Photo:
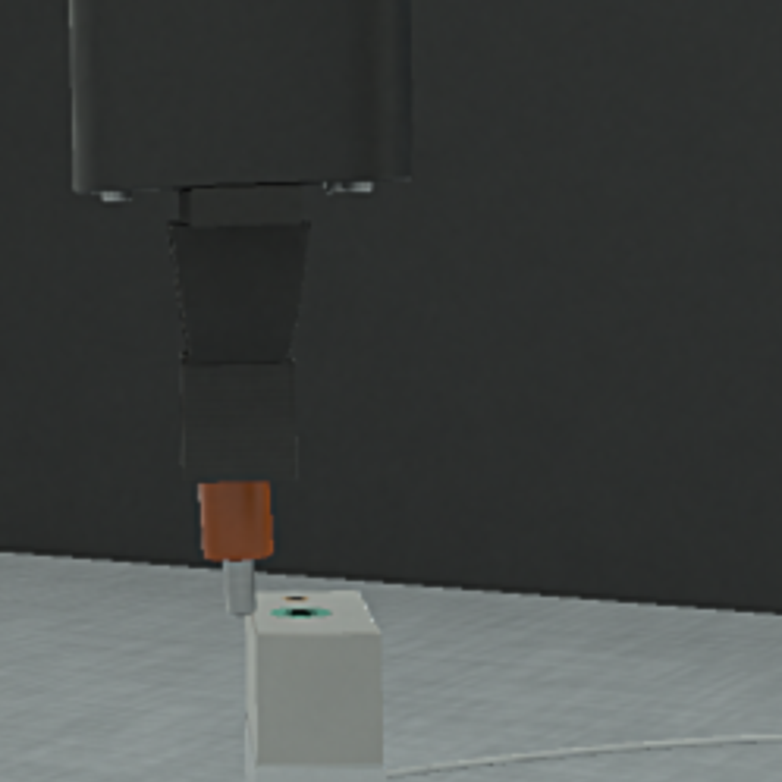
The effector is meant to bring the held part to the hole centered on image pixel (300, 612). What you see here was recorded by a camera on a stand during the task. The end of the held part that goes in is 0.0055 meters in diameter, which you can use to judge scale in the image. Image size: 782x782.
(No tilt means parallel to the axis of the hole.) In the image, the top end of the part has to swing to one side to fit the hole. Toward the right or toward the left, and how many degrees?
Toward the right, 2°
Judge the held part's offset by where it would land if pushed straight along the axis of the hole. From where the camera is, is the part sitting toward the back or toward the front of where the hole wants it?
front
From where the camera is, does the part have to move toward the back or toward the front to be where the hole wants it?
back
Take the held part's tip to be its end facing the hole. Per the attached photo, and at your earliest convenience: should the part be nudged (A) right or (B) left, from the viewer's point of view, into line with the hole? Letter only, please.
A
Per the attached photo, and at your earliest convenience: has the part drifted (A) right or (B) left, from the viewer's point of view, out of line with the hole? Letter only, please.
B
